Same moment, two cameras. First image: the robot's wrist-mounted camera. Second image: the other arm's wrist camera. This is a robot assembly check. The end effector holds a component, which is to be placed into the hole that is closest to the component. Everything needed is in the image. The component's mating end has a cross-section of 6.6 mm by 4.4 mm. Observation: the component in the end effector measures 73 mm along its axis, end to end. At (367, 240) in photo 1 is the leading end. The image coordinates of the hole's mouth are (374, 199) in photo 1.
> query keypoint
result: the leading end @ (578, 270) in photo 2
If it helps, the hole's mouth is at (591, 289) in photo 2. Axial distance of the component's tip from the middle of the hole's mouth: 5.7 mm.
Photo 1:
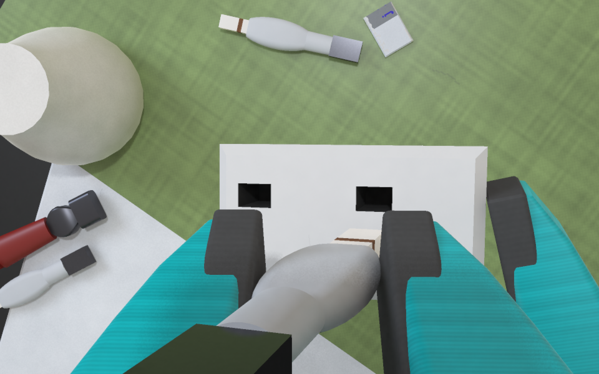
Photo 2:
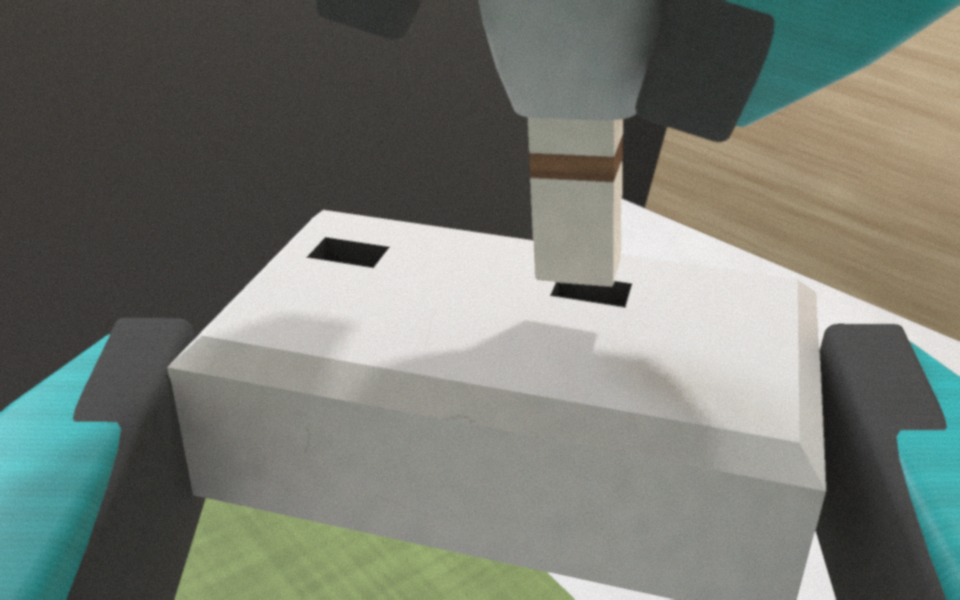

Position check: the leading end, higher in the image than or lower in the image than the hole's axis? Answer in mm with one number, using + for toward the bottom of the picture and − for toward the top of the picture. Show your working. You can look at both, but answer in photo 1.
Leading end at (367, 240), hole at (374, 199)
Gap along the axis ≈ 5.7 mm
Pushed straight in, it lands at (371, 236)
Its miss has a component of 37.0 px toward the bottom of the picture
Scale that way ≈ 5.06 px/mm
Offset = 37.0 / 5.06 = 7.3 mm
Answer: 7.3

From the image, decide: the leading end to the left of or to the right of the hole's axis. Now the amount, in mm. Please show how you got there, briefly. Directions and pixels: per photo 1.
Leading end at (367, 240), hole at (374, 199)
Gap along the axis ≈ 5.7 mm
Pushed straight in, it lands at (371, 236)
Its miss has a component of 2.3 px left
Scale that way ≈ 5.09 px/mm
Offset = 2.3 / 5.09 = 0.5 mm
Answer: 0.5 mm left

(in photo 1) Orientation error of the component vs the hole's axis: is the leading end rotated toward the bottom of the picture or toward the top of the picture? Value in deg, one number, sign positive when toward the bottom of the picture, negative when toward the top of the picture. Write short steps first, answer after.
Leading end at (367, 240)
50 mm back along its center line: (271, 327)
If it were straight, that would be at (307, 309)
The difference has a component of 21.8 px toward the bottom of the picture
At about 8.83 px/mm, that's 21.8 / 8.83 = 2.5 mm
Its tail end leans asin(2.5 / 50) = 3° that way, so its leading end points toward the top of the picture
Answer: -3

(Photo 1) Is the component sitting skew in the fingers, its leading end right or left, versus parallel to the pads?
Right
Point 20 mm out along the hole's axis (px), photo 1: (359, 209)
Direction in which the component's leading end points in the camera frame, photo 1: [0.32, -0.12, 0.94]
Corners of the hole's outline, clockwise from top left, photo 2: (559, 272), (632, 283), (625, 308), (549, 296)
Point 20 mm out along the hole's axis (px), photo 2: (611, 83)
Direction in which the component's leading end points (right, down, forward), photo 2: [0.07, 0.85, 0.52]
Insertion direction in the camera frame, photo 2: [-0.03, 0.86, 0.50]
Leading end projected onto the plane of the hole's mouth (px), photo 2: (573, 327)

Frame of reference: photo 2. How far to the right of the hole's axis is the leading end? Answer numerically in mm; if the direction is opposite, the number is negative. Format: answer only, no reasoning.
-1.3

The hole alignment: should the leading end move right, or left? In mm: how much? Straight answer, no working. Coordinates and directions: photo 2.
1.3 mm right
